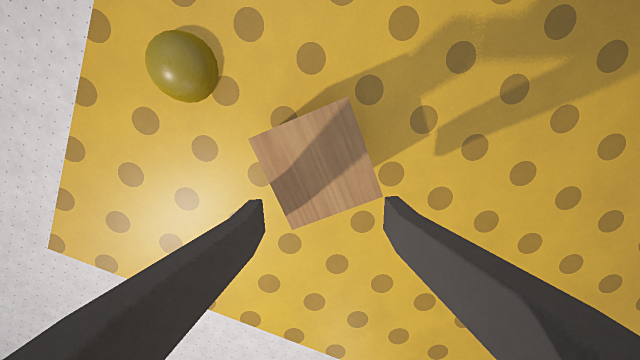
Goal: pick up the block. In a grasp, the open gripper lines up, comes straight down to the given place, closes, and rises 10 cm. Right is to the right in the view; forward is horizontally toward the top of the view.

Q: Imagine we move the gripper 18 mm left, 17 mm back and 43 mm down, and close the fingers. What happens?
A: It slips out as the fingers close.

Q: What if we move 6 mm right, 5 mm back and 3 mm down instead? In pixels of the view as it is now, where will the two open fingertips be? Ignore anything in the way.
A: [275, 222] and [391, 219]

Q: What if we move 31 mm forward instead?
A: [260, 161] and [388, 158]

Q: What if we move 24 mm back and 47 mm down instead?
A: [280, 218] and [365, 216]

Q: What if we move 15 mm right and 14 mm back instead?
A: [291, 238] and [408, 236]
